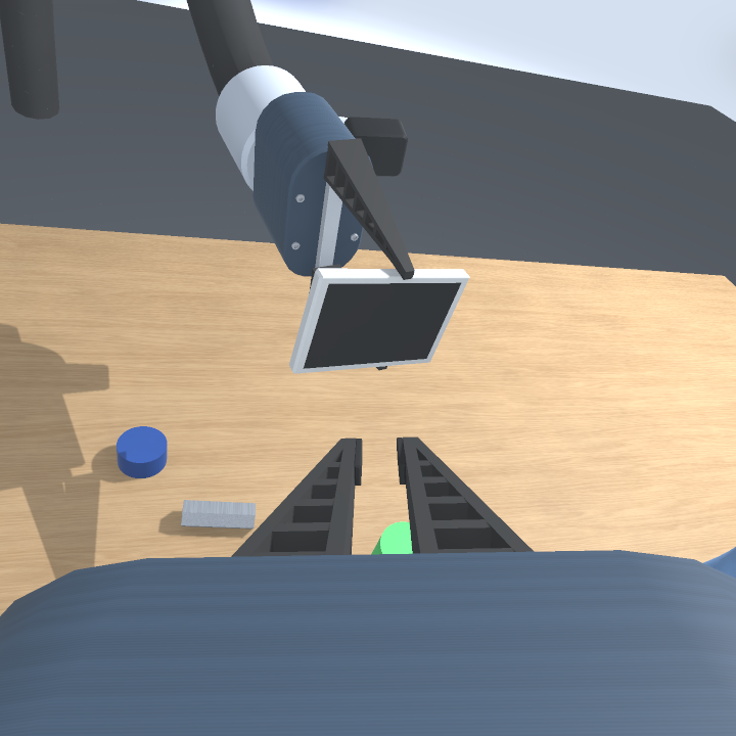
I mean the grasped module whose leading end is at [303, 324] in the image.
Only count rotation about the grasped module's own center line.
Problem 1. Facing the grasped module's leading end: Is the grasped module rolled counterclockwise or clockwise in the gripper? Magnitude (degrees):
5° counterclockwise

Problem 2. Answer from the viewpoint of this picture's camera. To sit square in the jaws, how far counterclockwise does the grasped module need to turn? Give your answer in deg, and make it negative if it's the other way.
-5
